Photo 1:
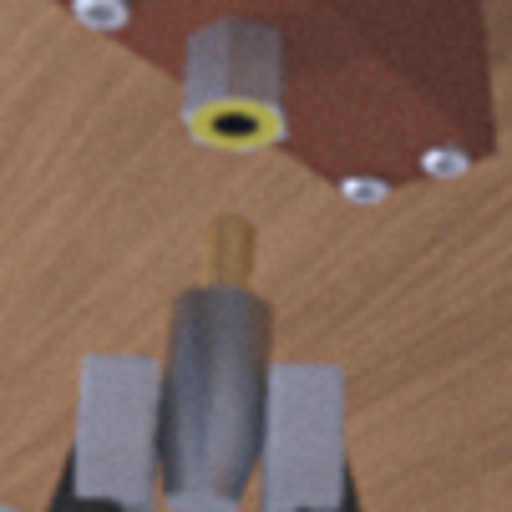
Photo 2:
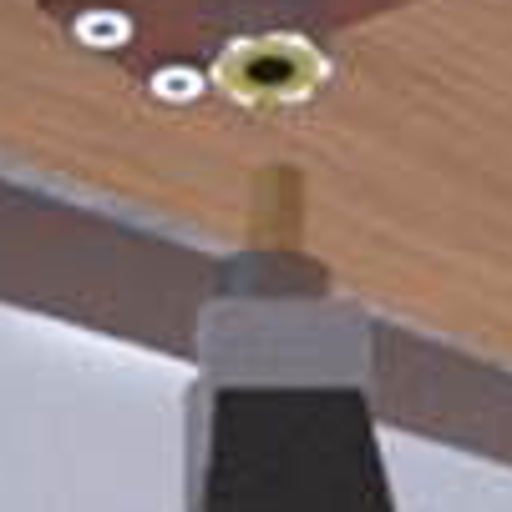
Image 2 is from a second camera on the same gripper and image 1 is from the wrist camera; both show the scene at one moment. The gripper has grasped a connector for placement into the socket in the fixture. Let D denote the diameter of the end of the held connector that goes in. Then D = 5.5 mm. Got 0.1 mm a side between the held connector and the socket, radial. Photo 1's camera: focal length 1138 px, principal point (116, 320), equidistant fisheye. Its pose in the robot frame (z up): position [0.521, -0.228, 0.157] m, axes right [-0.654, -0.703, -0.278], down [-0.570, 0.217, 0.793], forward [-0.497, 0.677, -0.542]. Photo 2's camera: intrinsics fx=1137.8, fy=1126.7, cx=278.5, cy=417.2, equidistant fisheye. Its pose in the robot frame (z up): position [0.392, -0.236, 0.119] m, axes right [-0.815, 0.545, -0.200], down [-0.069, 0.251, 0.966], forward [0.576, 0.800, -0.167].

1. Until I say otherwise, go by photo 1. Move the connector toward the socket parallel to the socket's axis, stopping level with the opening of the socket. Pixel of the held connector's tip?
(235, 127)
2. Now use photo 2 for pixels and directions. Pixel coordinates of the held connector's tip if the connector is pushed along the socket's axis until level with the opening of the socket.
(275, 71)
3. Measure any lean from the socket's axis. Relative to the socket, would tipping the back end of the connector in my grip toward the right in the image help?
Yes
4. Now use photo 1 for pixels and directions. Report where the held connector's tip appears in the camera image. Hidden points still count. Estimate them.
(231, 224)
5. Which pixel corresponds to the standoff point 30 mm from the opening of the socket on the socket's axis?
(226, 370)
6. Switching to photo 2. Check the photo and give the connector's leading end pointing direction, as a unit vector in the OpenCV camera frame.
[0.06, -0.96, 0.29]
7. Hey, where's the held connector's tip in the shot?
(280, 172)
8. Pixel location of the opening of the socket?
(269, 70)
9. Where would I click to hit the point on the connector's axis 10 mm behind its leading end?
(274, 263)
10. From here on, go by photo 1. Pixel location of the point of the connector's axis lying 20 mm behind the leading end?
(214, 388)
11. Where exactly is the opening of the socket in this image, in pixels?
(235, 125)
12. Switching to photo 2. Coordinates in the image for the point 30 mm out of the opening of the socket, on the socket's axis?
(283, 332)
